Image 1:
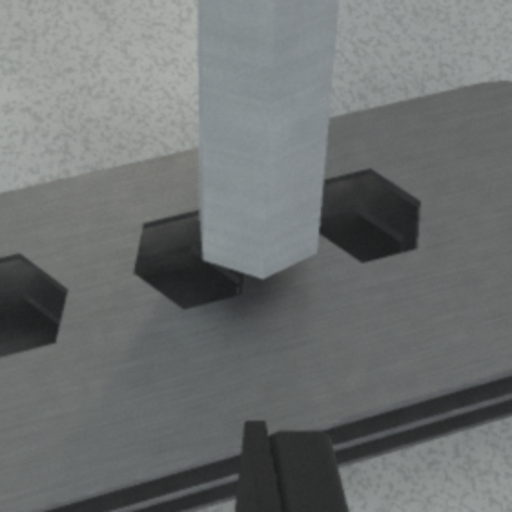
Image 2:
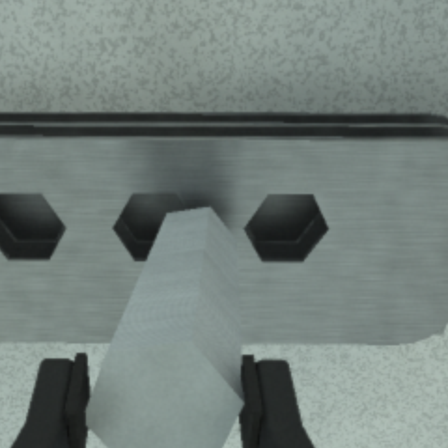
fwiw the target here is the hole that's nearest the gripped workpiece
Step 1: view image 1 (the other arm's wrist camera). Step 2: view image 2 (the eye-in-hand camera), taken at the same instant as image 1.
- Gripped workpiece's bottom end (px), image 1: (257, 234)
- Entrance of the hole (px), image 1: (192, 258)
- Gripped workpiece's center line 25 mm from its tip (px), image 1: (260, 145)
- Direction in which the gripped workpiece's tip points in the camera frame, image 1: [0.09, 0.64, 0.77]
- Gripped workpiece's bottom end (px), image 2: (194, 246)
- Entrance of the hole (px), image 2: (154, 228)
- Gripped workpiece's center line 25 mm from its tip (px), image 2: (190, 266)
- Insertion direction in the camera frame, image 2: [0.01, -0.62, 0.79]
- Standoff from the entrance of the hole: 8 mm
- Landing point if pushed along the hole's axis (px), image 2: (193, 236)
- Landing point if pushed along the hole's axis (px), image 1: (250, 255)

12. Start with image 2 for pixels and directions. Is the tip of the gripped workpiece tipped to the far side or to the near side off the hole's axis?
Far side

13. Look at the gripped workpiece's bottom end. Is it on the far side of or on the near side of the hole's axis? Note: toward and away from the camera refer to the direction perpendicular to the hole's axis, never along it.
Far side

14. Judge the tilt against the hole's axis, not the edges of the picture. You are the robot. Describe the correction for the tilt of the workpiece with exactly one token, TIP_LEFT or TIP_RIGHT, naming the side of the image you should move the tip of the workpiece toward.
TIP_LEFT

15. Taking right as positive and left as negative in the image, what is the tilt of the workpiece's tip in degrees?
4°

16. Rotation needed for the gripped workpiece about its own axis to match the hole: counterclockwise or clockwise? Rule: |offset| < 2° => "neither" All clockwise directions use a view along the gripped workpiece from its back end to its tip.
Clockwise

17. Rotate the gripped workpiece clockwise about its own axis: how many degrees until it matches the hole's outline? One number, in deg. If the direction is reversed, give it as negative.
10

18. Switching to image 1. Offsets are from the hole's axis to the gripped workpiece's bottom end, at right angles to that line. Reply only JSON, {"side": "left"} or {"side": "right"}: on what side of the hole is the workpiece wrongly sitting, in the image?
{"side": "right"}
